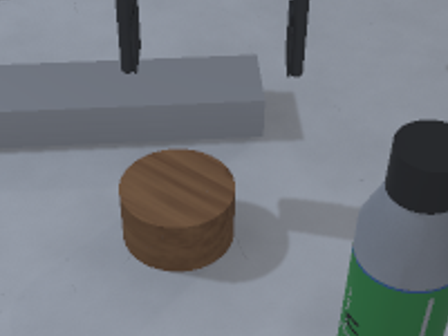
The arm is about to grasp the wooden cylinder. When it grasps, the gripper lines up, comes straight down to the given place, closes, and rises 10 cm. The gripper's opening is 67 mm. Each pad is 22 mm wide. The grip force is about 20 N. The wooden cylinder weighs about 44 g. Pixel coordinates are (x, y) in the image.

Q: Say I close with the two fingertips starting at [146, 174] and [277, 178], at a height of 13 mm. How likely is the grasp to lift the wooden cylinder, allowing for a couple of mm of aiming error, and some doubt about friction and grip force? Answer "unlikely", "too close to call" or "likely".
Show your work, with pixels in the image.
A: Way in: a finger hits the wooden cylinder at [143, 163].
Answer: unlikely
